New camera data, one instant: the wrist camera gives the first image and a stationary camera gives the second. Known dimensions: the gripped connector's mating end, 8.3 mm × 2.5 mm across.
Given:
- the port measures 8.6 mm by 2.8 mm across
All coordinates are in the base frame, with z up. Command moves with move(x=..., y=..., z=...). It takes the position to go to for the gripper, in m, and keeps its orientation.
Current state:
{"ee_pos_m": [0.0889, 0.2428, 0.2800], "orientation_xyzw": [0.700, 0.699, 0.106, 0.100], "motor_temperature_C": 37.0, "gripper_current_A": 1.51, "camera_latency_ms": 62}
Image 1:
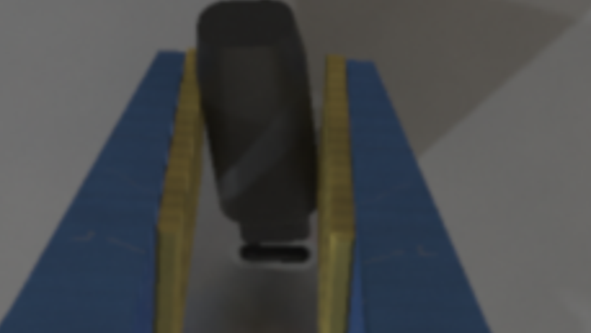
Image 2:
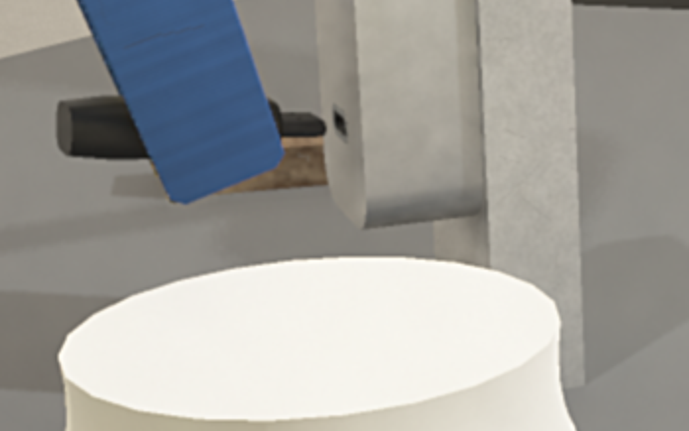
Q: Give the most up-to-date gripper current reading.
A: 1.51 A

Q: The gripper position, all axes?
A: [0.0889, 0.2428, 0.2800]
